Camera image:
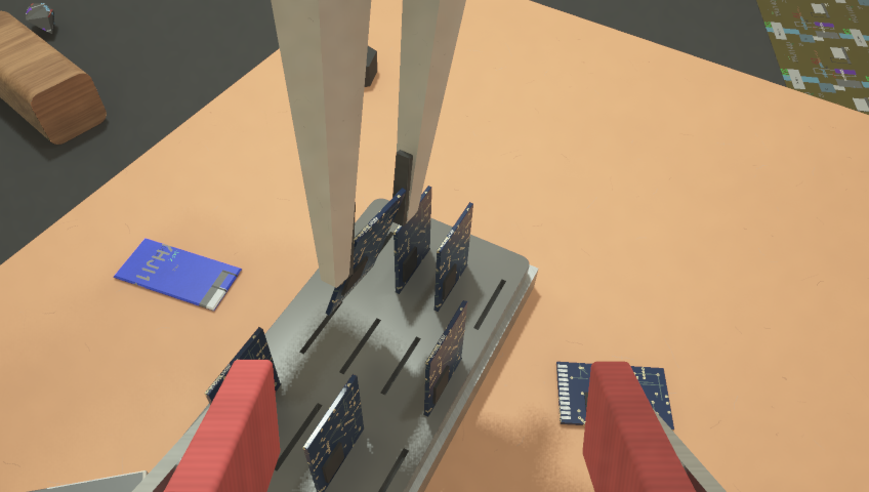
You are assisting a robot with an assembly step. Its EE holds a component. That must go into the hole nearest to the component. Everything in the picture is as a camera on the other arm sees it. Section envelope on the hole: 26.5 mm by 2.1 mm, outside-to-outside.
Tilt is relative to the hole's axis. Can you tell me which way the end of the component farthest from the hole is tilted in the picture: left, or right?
Right
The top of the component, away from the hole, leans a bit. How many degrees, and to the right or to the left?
15° to the right
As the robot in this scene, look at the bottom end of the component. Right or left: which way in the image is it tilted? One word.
left
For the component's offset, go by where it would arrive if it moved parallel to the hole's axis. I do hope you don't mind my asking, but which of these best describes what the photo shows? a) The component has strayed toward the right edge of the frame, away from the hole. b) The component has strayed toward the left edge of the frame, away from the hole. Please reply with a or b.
b
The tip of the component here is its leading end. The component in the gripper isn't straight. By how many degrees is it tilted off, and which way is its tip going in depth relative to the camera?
6°, tip away from the camera
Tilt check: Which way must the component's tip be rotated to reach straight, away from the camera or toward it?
The tip must be rotated 6° toward the camera.
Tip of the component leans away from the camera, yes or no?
Yes
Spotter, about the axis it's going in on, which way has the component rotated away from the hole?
Clockwise
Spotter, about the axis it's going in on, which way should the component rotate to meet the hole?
Counterclockwise
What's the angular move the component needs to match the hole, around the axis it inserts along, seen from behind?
3 degrees counterclockwise
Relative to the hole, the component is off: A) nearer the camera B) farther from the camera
B
